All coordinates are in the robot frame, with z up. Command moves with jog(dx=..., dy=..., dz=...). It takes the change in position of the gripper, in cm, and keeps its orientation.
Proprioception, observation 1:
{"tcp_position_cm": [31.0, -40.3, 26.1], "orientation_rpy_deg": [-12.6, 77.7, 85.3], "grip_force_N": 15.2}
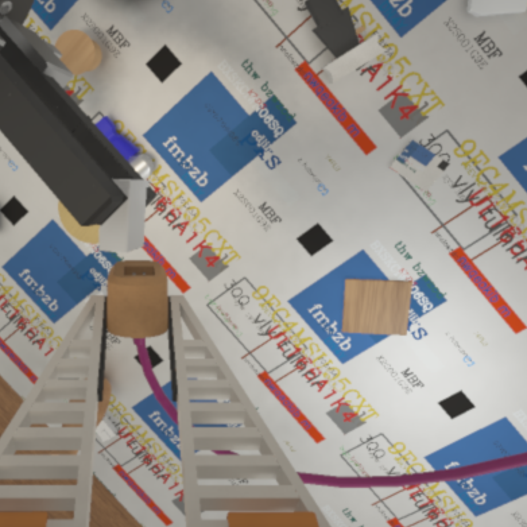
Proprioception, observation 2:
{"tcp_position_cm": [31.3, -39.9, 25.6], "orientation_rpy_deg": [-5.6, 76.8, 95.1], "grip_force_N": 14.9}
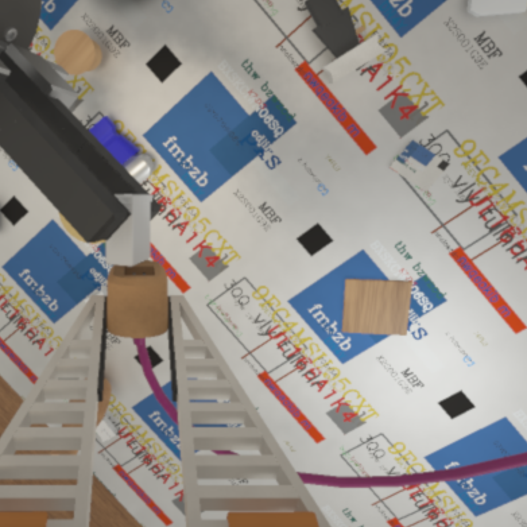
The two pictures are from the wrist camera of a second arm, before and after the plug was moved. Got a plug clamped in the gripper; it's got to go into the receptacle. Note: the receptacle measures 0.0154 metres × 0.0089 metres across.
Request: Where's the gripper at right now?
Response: [31.3, -39.9, 25.6]
